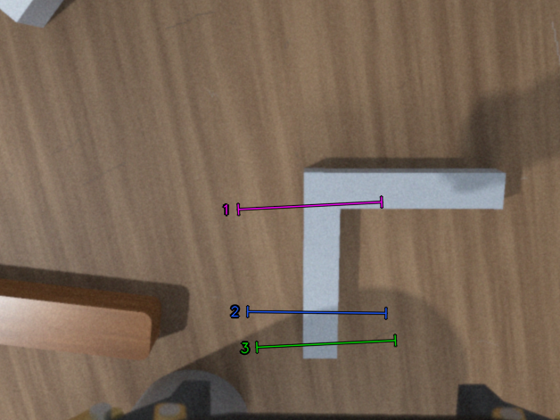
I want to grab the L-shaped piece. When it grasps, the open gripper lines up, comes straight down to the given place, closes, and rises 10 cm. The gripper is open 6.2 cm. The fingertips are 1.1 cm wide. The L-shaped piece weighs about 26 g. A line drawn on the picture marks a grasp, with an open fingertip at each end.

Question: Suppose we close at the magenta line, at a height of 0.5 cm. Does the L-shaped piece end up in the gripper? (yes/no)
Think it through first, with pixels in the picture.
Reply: Open fingertips: (238, 209) and (381, 202)
Way in: a finger hits the L-shaped piece at (386, 208).
Answer: no
